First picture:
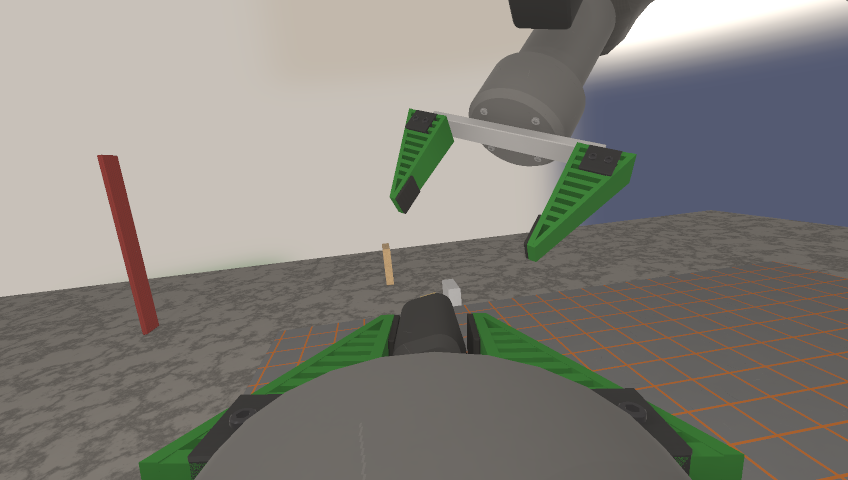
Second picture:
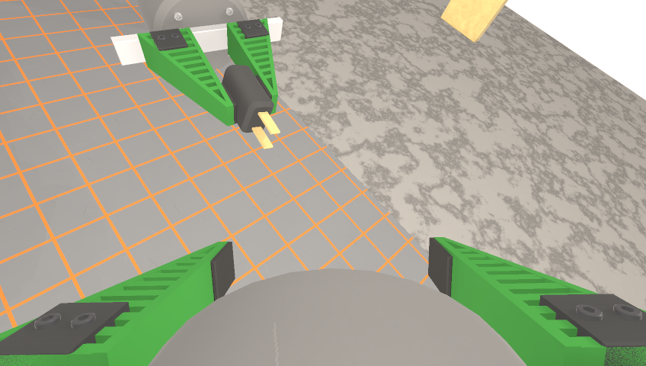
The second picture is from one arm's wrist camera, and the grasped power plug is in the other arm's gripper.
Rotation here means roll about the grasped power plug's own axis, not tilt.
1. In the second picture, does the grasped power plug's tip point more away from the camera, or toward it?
Toward
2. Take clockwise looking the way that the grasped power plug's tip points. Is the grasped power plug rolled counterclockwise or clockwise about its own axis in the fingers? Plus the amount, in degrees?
Counterclockwise, 16.2°
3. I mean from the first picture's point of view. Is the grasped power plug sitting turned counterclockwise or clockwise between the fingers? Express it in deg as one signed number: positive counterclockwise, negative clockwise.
16.2
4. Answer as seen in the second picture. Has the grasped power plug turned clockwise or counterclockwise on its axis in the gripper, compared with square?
Clockwise
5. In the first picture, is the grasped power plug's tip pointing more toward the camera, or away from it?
Away
